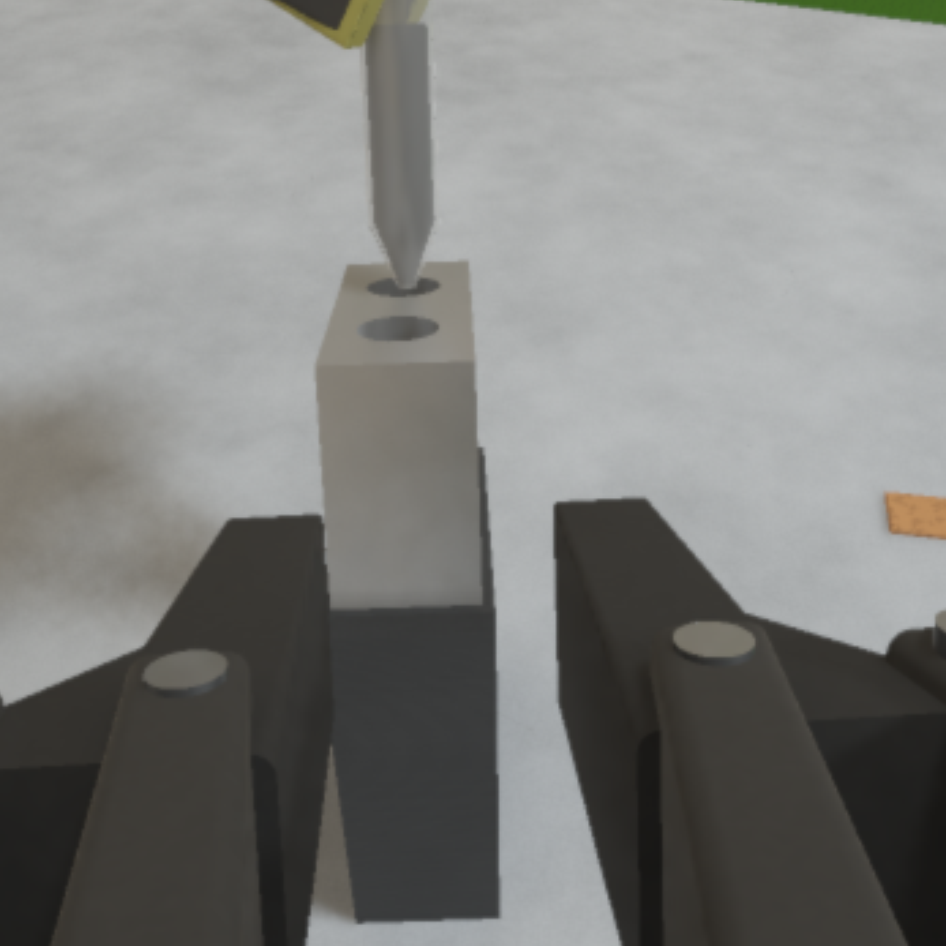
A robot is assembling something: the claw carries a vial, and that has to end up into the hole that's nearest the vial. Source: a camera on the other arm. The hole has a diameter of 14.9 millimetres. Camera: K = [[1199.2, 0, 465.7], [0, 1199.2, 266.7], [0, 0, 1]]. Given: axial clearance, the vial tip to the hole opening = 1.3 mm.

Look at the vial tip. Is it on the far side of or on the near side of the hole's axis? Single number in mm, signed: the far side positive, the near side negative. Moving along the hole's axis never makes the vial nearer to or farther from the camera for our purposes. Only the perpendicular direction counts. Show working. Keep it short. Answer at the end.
Tip at (406, 286), hole at (403, 286)
Gap along the axis ≈ 1.3 mm
Pushed straight in, it lands at (407, 292)
Its miss has a component of 6.6 px to the near side
Scale that way ≈ 1.36 px/mm
Offset = 6.6 / 1.36 = 4.9 mm
Answer: -4.9
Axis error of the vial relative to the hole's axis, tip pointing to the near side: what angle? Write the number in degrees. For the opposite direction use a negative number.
0
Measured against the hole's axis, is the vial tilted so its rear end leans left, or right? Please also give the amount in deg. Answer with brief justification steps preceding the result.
Tip at (406, 286)
50 mm back along its center line: (395, 29)
If it were straight, that would be at (395, 29)
The difference has a component of 0.0 px left
At about 5.36 px/mm, that's 0.0 / 5.36 = 0.0 mm
Its rear end leans asin(0.0 / 50) = 0° that way
Answer: 0°
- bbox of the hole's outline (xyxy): [366, 276, 440, 296]
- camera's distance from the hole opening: 24.2 cm
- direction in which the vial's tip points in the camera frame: [0.03, 0.97, 0.26]
